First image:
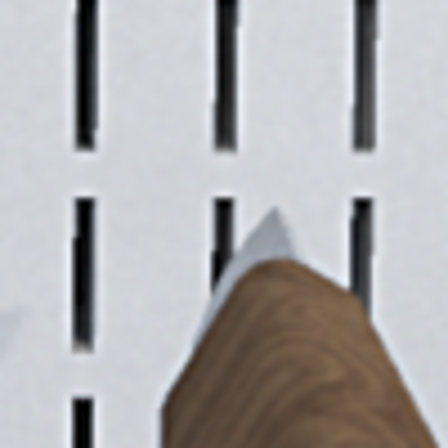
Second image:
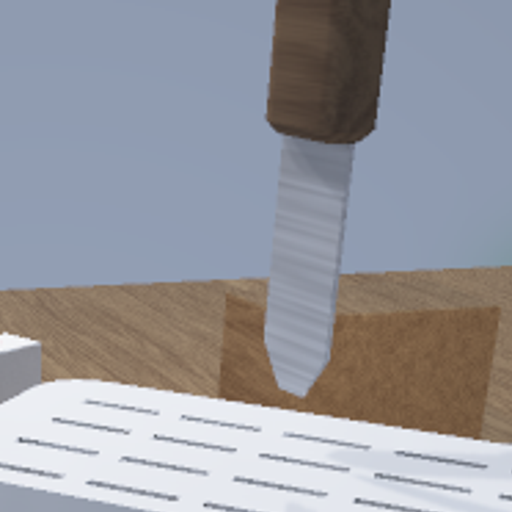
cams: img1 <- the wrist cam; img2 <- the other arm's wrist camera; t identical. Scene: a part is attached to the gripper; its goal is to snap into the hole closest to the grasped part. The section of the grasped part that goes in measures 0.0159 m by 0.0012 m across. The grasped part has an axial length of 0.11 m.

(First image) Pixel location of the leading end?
[234, 262]
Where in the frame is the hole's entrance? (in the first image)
[222, 275]
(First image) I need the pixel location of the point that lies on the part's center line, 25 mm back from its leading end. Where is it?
[248, 316]
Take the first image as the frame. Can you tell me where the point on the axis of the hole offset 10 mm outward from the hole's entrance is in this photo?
[232, 293]
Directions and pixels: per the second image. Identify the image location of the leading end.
[291, 392]
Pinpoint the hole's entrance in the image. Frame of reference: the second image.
[304, 462]
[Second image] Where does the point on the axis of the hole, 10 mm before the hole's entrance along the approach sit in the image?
[309, 410]
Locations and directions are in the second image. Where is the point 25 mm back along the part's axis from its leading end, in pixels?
[305, 254]
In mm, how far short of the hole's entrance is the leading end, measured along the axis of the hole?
12.9 mm
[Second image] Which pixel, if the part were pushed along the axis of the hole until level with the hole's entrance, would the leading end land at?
[284, 459]
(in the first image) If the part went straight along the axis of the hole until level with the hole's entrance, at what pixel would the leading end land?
[222, 241]
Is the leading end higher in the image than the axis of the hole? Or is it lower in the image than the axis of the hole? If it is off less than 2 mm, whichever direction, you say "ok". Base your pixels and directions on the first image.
higher
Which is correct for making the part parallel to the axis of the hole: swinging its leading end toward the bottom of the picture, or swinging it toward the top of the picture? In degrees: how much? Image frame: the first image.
down, 1°
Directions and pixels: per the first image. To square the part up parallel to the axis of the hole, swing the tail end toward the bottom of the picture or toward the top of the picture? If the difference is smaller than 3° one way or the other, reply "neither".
neither
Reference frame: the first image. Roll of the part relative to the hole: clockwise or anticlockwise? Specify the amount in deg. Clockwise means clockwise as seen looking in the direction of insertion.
clockwise, 30°
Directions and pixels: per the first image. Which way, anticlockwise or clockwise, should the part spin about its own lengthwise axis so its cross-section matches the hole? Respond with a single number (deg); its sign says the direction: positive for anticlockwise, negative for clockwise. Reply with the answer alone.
30
